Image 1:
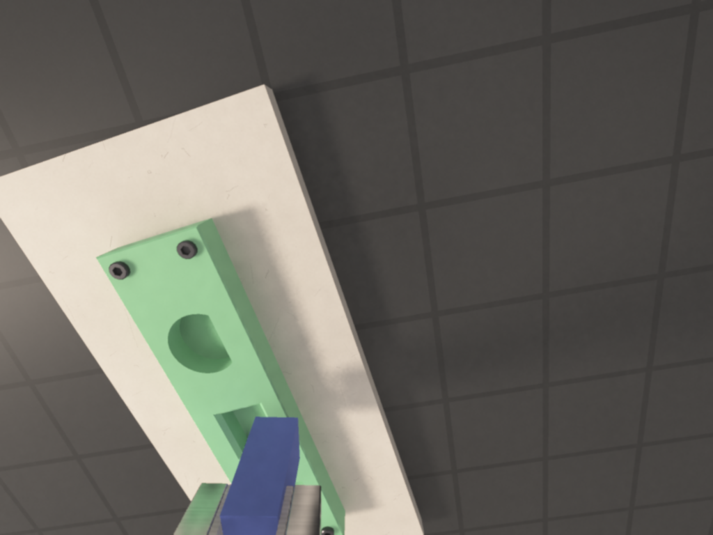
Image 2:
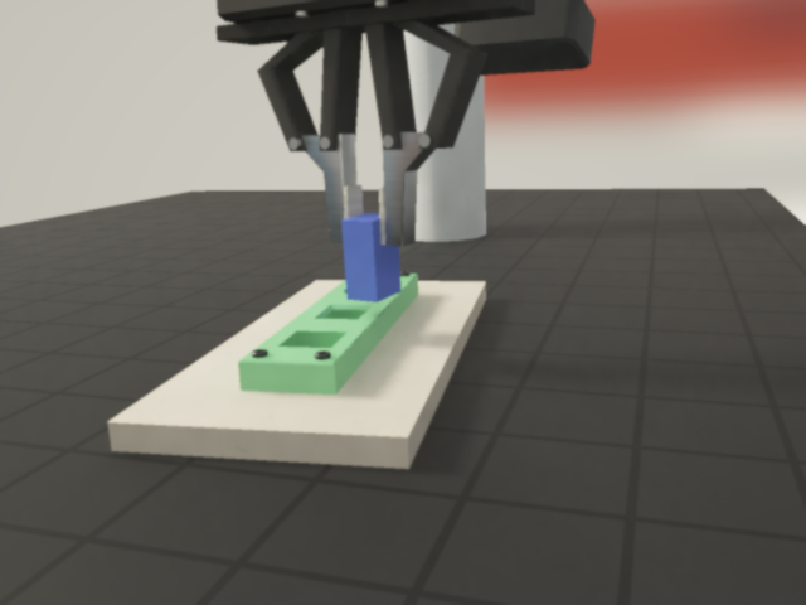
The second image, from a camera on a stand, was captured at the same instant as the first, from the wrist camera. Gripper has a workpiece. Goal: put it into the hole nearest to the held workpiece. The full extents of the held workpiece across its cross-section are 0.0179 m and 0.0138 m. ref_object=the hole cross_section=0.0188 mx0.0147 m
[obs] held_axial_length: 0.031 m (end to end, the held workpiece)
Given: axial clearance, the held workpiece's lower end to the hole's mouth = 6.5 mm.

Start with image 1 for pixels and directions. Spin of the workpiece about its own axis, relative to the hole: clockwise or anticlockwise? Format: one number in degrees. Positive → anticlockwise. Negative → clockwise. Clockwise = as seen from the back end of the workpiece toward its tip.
-18
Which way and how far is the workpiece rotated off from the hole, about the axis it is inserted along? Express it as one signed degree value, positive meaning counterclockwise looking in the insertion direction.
-18°
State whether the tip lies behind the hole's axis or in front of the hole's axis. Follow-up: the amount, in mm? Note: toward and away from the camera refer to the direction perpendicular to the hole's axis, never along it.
7.9 mm in front
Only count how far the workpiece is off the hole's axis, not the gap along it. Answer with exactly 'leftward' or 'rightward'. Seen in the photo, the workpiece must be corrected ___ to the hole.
leftward
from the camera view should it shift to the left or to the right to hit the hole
to the left
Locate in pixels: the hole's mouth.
[249, 432]
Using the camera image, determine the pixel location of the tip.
[278, 437]
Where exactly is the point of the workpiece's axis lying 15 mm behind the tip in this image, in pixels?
[267, 479]
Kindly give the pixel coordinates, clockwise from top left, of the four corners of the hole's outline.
[219, 417], [258, 407], [278, 446], [241, 455]
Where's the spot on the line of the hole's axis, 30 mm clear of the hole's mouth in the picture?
[217, 519]
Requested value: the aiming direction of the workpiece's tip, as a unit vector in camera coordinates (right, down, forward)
[0.00, -0.36, 0.93]
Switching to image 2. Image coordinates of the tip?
[374, 295]
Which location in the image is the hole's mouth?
[344, 311]
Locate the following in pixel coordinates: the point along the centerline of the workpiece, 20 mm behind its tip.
[371, 245]
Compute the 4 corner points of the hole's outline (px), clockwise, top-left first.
[318, 317], [333, 305], [367, 306], [355, 318]
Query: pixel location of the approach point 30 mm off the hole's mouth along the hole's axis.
[339, 236]
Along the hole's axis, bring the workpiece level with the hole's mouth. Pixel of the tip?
[375, 311]
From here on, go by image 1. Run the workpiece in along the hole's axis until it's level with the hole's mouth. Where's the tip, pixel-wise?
[282, 422]
